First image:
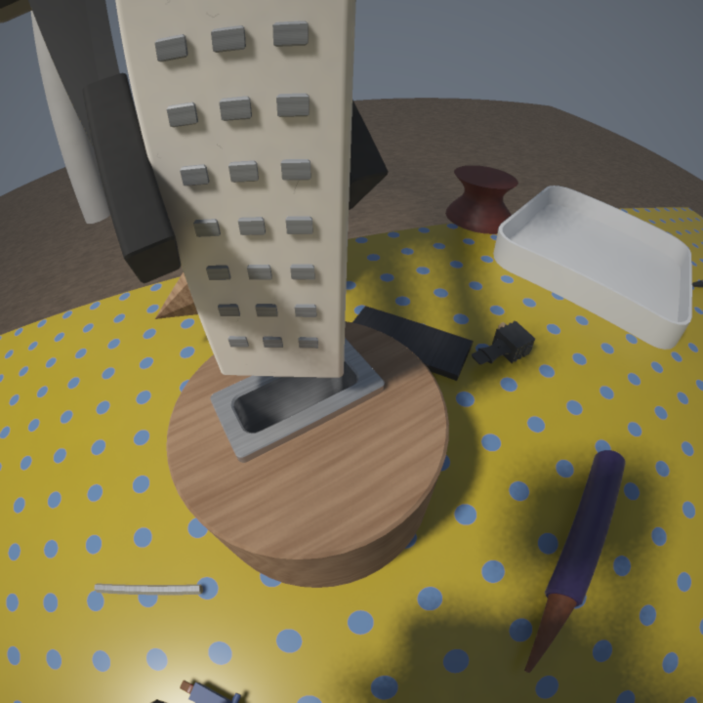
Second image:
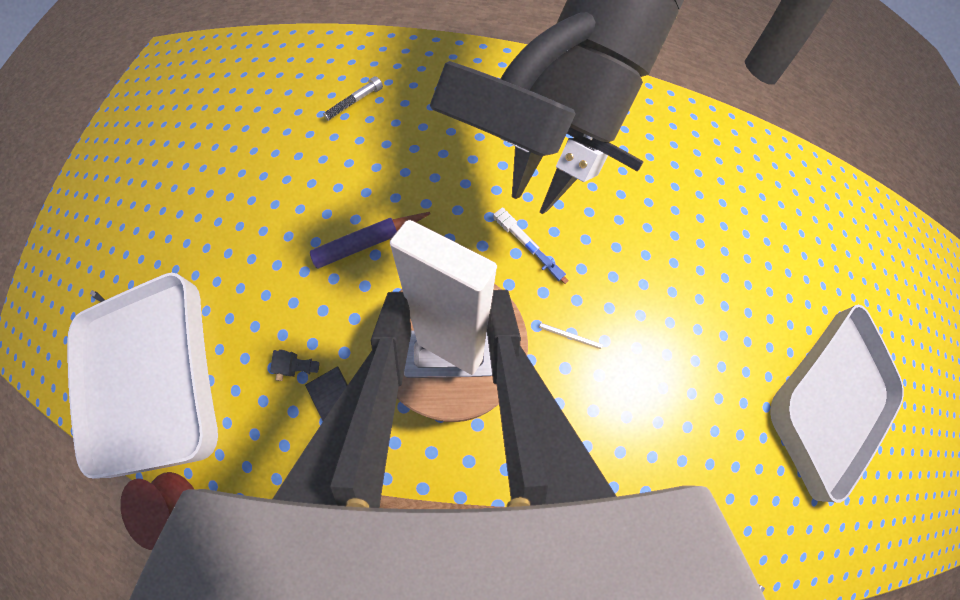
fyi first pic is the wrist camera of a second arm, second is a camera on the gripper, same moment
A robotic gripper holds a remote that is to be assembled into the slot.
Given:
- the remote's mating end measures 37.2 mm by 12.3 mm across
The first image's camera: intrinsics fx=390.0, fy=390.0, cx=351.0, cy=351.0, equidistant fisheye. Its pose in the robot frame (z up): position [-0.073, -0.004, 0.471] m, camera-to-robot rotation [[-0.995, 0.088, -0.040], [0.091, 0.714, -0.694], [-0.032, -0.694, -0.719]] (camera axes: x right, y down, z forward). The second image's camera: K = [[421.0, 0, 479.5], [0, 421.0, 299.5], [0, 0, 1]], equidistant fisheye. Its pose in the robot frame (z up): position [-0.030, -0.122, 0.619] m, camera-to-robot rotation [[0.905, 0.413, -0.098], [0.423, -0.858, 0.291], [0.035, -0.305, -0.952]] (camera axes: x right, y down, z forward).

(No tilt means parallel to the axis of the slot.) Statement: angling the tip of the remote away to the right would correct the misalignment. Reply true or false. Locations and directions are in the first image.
true

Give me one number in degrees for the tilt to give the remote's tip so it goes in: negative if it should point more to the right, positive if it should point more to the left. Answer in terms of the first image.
-1.7°

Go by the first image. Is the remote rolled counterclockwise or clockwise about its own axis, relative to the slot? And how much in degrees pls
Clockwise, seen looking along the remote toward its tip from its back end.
Clockwise, 31.9°

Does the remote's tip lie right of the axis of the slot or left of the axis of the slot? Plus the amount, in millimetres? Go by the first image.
Left, 2 mm

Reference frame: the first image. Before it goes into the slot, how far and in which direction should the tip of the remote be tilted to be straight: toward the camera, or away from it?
7.5° toward the camera

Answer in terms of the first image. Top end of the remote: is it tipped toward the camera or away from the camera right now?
toward

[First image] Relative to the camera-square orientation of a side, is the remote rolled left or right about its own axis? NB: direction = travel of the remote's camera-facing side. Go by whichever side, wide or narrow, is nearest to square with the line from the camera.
Left

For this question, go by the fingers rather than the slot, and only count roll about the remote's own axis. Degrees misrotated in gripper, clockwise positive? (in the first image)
+31.9°

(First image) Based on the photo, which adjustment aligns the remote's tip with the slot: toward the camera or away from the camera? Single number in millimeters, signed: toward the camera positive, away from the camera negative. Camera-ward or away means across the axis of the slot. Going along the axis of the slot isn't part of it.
1

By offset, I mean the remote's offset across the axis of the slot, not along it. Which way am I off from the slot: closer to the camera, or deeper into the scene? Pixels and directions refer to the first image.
Deeper into the scene.

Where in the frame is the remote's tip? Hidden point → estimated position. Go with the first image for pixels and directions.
[282, 360]

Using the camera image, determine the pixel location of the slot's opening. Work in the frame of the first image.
[295, 389]

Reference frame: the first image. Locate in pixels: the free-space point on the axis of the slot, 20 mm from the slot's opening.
[285, 347]

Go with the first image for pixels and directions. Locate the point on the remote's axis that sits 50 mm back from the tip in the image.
[259, 220]

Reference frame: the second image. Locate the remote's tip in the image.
[449, 351]

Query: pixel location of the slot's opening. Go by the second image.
[448, 353]

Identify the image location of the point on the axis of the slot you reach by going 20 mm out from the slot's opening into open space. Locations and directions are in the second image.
[446, 346]

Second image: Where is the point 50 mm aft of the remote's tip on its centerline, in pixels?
[446, 316]

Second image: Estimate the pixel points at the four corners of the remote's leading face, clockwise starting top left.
[428, 328], [482, 358], [472, 374], [418, 343]

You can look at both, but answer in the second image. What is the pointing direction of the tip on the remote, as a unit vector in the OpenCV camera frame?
[-0.04, 0.43, 0.90]

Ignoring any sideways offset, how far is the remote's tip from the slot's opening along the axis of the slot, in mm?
14 mm

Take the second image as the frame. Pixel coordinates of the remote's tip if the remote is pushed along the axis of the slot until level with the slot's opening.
[450, 355]

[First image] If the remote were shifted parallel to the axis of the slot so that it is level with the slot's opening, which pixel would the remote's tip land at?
[289, 388]

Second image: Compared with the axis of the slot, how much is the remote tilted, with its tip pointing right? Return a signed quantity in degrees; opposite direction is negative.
-0.2

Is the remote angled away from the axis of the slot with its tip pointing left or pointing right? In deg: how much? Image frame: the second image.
Left, 0.2°
